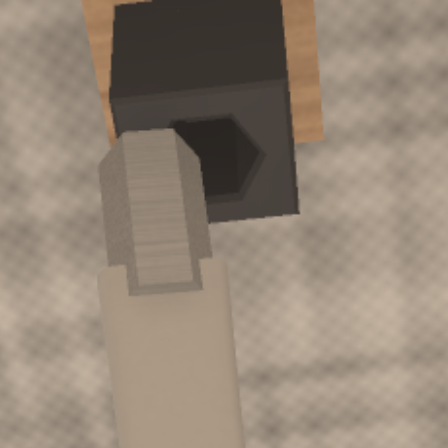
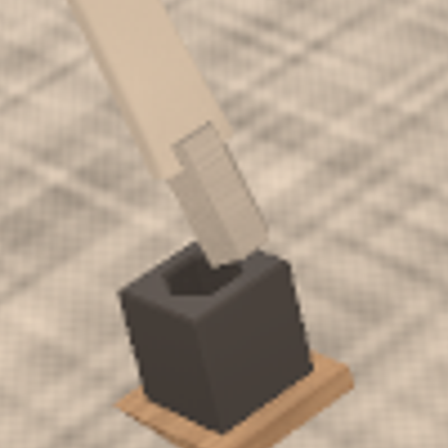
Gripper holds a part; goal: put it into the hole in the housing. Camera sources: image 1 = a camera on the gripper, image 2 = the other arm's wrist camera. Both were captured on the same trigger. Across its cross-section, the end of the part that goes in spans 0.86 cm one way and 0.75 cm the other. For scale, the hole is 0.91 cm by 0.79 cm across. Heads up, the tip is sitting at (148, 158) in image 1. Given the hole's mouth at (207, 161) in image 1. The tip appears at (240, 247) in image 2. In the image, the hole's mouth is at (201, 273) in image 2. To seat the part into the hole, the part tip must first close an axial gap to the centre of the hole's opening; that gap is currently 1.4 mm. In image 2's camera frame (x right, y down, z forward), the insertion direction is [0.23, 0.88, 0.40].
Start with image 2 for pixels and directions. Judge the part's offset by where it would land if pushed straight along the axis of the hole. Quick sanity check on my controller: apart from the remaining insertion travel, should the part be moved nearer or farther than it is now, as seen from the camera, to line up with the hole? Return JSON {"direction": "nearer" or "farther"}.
{"direction": "nearer"}
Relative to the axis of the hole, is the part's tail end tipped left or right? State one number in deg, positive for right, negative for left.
-13
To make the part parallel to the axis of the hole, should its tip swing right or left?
left
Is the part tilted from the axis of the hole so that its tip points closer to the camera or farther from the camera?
closer
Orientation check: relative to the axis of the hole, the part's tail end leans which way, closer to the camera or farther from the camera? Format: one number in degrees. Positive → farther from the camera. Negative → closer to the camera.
12
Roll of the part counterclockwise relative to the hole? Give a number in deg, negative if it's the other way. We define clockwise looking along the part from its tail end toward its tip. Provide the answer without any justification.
-7
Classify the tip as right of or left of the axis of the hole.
right
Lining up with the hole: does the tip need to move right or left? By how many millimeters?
5.0 mm left
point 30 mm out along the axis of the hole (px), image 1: (211, 400)
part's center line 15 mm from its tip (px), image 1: (165, 306)
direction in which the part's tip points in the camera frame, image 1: [-0.11, -0.91, 0.39]
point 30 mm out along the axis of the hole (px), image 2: (144, 42)
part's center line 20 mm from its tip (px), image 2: (163, 97)
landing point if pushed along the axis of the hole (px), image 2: (243, 258)
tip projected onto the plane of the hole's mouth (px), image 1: (148, 149)
